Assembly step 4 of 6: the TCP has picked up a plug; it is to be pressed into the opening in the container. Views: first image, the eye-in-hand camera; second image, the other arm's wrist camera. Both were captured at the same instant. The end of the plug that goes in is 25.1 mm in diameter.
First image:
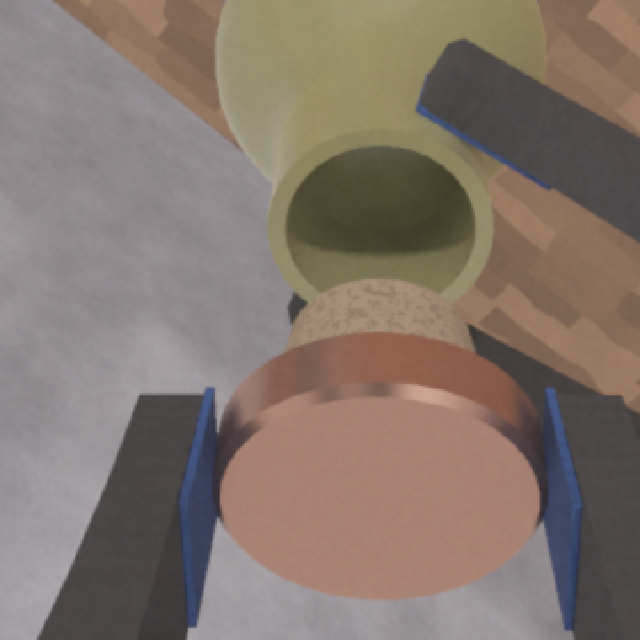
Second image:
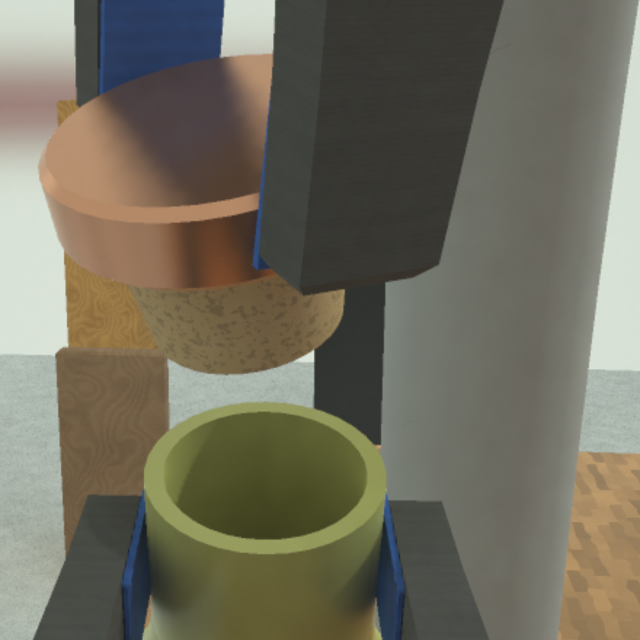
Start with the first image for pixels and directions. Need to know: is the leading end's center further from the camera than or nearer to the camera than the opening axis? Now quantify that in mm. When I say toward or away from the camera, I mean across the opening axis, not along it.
further, 2.5 mm
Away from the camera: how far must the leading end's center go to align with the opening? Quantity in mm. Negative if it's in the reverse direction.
-2.5
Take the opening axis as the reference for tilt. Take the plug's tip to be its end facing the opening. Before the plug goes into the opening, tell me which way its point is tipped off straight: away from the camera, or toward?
Toward
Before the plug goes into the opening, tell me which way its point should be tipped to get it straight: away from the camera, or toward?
Away
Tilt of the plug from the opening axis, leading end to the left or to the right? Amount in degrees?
0°
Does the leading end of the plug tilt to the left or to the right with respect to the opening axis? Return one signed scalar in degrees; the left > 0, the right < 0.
0
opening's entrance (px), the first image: (380, 231)
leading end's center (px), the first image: (379, 346)
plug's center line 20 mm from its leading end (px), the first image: (379, 480)
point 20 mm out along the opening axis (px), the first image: (380, 314)
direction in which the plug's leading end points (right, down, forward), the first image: [0.03, -0.62, 0.78]
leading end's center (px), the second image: (247, 314)
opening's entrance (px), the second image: (265, 470)
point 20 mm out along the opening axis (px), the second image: (267, 332)
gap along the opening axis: 23.0 mm
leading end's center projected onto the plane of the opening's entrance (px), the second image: (246, 476)
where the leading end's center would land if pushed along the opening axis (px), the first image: (379, 247)
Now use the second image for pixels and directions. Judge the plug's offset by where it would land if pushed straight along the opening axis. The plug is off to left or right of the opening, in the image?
Left
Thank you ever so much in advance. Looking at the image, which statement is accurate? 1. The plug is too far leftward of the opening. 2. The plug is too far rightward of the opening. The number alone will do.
1
